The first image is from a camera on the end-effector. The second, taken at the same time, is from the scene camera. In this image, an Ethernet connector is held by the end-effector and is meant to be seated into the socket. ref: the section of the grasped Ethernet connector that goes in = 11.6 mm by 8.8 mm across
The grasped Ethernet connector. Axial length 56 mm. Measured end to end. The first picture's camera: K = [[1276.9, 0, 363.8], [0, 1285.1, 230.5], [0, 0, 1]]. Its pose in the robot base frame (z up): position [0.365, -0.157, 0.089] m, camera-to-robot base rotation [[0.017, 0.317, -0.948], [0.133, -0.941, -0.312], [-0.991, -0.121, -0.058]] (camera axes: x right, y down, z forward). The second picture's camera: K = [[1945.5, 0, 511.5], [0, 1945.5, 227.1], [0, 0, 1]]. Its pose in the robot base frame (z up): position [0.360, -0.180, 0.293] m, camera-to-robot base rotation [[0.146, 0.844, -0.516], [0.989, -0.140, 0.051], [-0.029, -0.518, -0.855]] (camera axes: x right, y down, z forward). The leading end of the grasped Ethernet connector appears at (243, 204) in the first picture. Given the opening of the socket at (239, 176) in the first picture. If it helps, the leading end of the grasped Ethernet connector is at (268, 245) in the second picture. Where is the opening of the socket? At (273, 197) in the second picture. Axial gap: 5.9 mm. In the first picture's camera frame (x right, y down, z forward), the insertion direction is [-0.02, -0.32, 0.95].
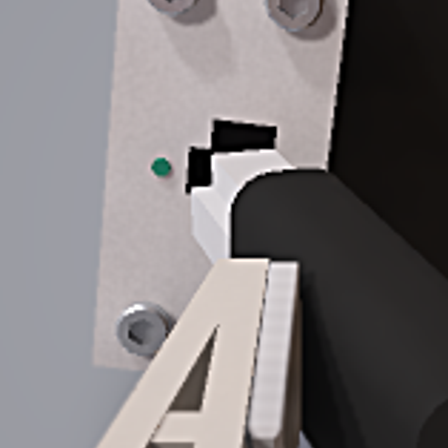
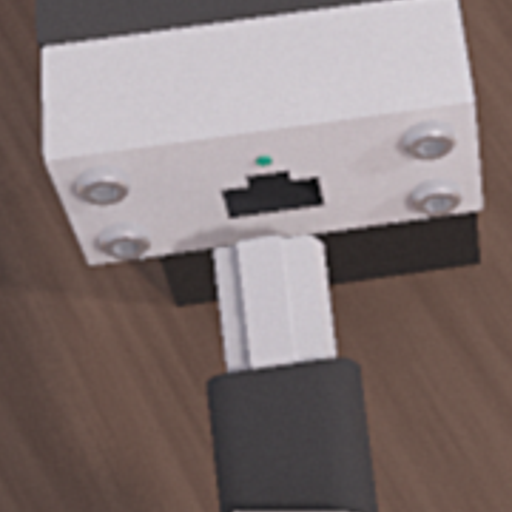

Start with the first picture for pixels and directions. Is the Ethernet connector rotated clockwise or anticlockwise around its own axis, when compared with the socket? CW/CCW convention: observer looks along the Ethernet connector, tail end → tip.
anticlockwise
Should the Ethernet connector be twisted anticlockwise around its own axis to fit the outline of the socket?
no
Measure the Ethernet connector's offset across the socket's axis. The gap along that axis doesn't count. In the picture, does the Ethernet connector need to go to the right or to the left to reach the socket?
It needs to go to the left.
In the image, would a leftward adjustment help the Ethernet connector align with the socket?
Yes
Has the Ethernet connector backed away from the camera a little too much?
Yes
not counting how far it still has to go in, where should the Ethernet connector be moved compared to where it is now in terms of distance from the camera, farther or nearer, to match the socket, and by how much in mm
nearer, 1.0 mm
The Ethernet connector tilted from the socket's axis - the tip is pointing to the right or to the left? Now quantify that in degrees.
left, 20°
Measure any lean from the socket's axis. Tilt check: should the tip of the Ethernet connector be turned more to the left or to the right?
right
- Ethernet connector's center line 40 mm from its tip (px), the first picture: (388, 378)
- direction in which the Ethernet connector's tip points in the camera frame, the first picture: [-0.36, -0.35, 0.86]
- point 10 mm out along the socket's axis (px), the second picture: (280, 269)
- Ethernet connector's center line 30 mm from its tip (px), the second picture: (298, 497)
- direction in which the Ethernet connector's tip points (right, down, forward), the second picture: [-0.14, -0.97, 0.19]
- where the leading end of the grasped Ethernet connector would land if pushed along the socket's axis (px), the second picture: (264, 203)
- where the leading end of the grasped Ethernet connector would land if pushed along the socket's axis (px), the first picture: (247, 188)
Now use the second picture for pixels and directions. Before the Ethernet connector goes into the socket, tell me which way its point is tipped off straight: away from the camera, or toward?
Toward
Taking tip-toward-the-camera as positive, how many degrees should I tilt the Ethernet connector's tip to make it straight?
-20 degrees
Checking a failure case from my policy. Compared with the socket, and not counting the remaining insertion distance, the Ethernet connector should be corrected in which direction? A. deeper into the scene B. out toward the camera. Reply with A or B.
B
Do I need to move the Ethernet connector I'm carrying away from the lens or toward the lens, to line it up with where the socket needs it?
I need to move it toward the lens.
